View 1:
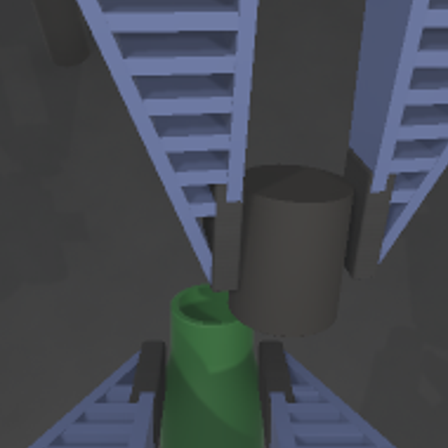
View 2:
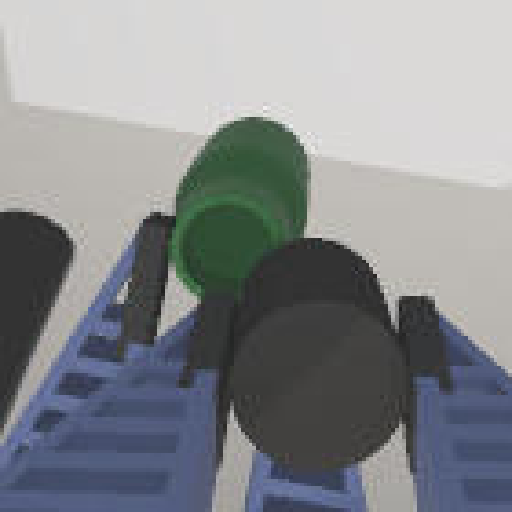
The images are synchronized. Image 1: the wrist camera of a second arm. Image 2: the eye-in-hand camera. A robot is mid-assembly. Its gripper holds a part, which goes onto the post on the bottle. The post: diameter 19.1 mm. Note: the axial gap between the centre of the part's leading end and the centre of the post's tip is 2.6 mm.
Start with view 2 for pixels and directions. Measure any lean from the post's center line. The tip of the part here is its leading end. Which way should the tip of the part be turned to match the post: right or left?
Right
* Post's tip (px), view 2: (227, 250)
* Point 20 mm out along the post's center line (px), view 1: (212, 222)
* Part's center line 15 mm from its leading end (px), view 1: (288, 244)
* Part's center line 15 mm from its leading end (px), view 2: (315, 345)
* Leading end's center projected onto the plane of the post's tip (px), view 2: (311, 302)
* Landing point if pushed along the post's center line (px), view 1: (281, 317)
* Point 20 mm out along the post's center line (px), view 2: (213, 290)
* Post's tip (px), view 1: (212, 303)
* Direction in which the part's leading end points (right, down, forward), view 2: [-0.02, -0.11, 0.99]
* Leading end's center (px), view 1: (282, 307)
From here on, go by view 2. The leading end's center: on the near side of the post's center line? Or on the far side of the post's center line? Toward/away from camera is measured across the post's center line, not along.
Far side
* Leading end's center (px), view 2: (311, 308)
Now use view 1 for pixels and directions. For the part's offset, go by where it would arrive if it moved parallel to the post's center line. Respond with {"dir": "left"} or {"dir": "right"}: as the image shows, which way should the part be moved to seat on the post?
{"dir": "left"}
